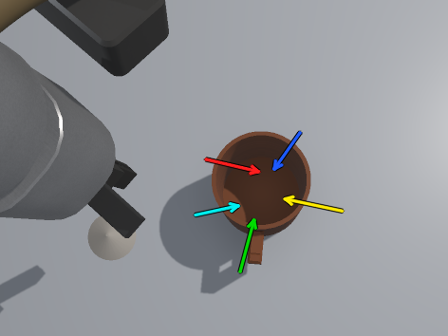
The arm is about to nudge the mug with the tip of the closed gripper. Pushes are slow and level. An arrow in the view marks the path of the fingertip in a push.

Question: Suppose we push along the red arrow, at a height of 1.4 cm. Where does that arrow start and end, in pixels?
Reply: From (206, 159) to (258, 171)

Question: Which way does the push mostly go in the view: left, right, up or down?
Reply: right

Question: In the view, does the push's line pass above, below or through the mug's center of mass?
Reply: Above it

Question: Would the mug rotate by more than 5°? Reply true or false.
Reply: true
